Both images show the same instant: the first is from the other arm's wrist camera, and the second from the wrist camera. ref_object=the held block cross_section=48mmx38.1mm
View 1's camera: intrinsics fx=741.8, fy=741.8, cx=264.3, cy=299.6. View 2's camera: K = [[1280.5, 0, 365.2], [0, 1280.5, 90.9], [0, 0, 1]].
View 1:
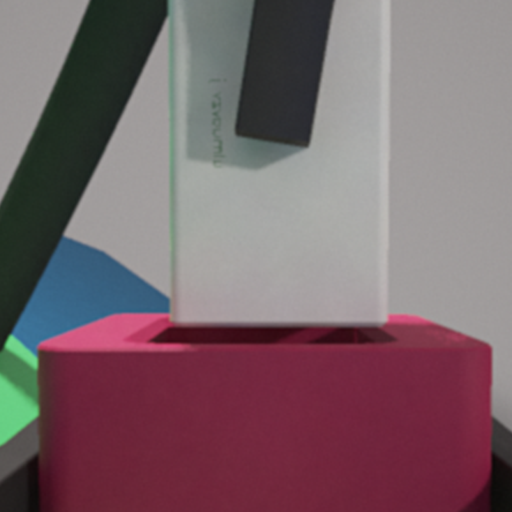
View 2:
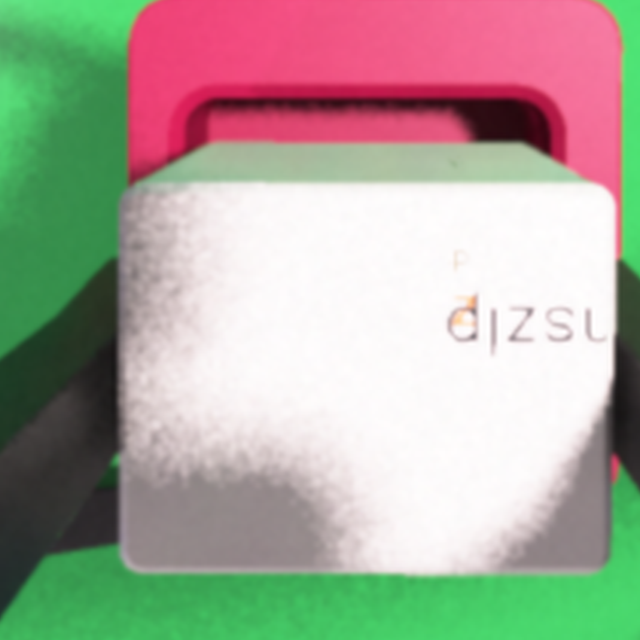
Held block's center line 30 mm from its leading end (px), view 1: (277, 168)
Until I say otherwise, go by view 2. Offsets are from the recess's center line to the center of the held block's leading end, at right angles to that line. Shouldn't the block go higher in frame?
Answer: Yes
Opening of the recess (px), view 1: (261, 327)
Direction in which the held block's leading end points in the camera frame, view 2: [0.00, -0.03, 1.00]
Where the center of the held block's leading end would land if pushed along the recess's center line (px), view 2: (366, 271)
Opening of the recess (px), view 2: (367, 249)
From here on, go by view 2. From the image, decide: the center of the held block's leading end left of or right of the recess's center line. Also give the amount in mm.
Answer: Left, 0.2 mm
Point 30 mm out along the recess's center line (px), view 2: (367, 286)
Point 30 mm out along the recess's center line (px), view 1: (261, 180)
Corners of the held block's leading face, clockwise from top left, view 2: (205, 148), (526, 148), (525, 399), (206, 399)
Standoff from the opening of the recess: 2.3 mm
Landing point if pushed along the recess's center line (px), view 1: (276, 327)
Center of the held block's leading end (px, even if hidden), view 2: (366, 274)
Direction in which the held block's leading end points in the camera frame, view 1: [0.00, 1.00, 0.06]
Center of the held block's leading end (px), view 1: (276, 316)
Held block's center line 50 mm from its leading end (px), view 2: (366, 354)
